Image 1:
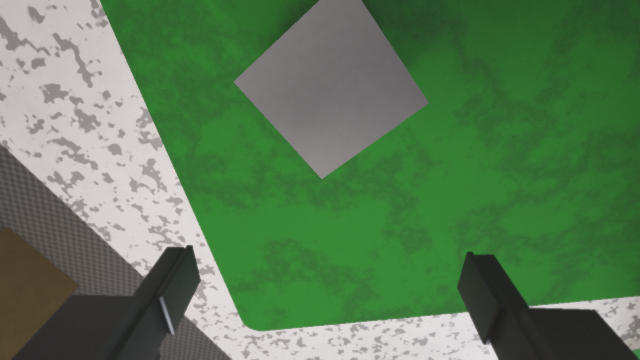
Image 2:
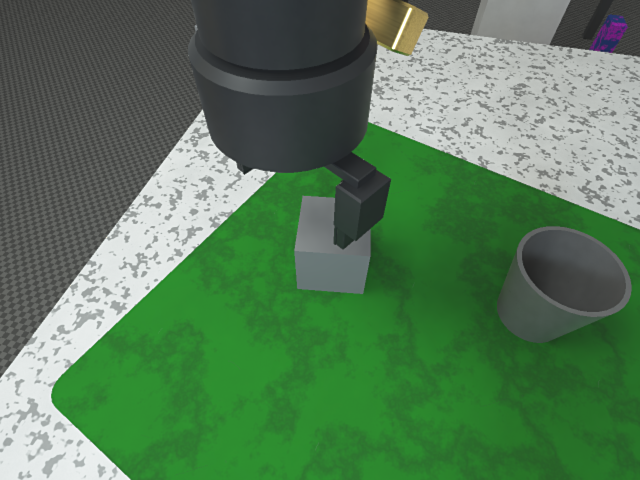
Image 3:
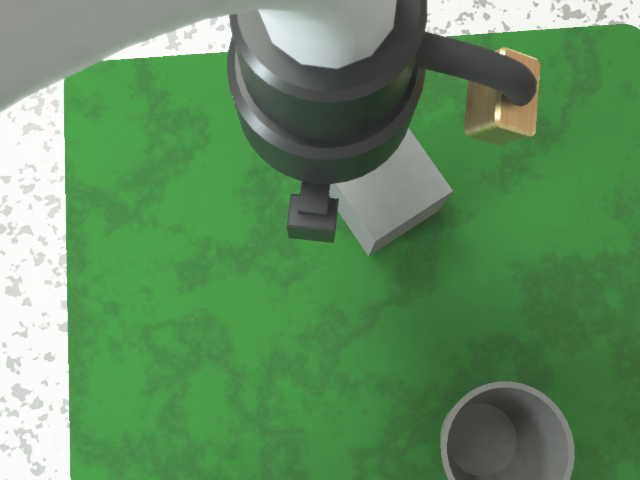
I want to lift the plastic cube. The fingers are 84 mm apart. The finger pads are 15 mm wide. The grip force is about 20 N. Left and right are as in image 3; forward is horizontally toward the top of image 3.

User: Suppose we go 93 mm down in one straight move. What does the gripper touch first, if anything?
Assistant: Nothing
